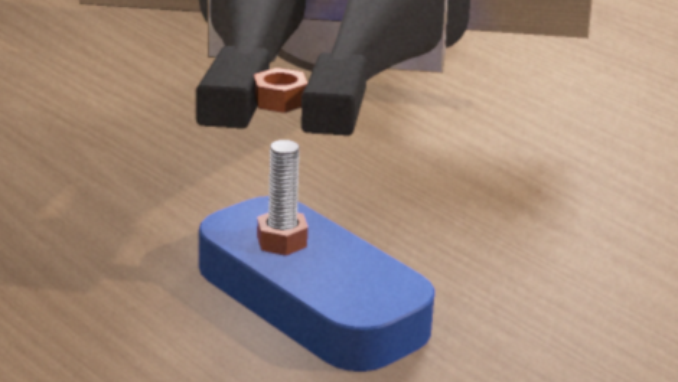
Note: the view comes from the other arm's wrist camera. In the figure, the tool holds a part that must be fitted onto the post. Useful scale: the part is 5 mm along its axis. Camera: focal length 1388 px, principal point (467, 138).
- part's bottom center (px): (280, 102)
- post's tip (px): (284, 146)
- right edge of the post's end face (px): (299, 146)
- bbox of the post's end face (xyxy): [270, 139, 299, 152]
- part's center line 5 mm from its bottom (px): (280, 79)
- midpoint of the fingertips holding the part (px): (274, 111)
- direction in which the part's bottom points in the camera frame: [-0.06, 0.90, 0.43]

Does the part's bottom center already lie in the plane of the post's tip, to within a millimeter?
no
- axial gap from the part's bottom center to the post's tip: 10 mm
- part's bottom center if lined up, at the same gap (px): (286, 102)
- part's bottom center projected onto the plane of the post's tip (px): (279, 146)

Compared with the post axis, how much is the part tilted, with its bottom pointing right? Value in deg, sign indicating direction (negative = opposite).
1

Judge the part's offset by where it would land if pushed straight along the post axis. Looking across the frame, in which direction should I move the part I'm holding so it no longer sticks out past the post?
To the right.

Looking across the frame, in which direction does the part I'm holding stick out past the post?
To the left.
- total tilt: 2 deg
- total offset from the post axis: 1 mm
